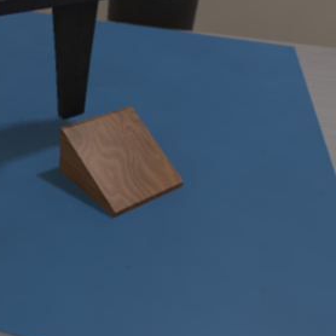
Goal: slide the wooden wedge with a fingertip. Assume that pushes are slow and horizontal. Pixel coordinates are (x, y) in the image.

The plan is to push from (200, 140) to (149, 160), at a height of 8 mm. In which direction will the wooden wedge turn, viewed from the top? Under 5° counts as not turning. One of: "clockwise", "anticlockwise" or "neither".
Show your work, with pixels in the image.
In the image, it goes mostly left.
The center of mass is at (114, 158).
The push's line passes below the center of mass.
Pushing left, below the center of mass, turns it clockwise.
Answer: clockwise
